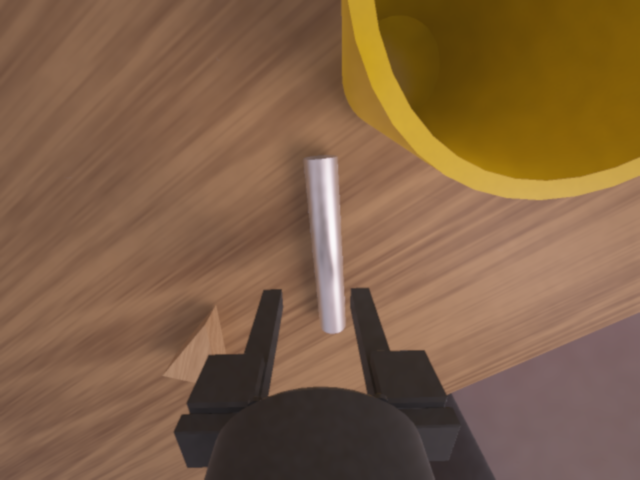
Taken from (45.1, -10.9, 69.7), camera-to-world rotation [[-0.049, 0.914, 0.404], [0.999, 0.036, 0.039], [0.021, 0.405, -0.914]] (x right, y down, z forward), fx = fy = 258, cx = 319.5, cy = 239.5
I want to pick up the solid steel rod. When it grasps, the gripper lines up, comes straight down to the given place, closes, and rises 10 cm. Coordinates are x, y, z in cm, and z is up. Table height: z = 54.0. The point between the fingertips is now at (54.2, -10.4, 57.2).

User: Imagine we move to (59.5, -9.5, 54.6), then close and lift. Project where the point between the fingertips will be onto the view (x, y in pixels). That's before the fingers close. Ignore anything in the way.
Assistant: (324, 333)

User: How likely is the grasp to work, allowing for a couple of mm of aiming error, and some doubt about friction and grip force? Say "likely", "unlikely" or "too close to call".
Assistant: unlikely
